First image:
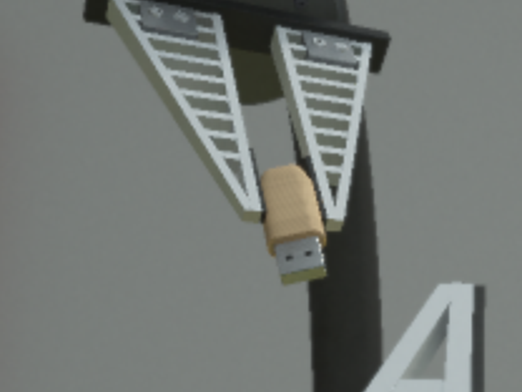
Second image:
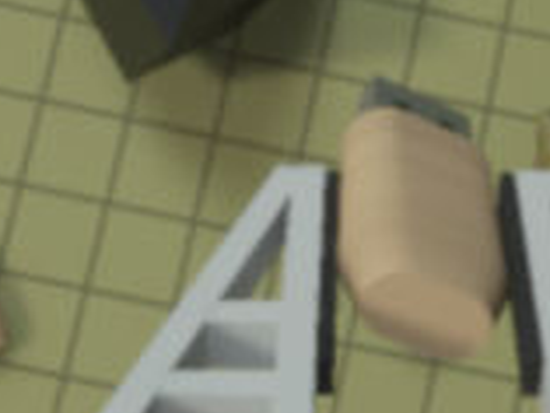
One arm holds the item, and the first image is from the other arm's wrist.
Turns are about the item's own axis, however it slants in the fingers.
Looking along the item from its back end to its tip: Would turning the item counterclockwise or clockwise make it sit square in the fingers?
counterclockwise
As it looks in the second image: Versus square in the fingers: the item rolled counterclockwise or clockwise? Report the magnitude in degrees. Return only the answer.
25 deg clockwise
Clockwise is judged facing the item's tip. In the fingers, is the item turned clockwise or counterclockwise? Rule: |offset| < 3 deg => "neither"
counterclockwise
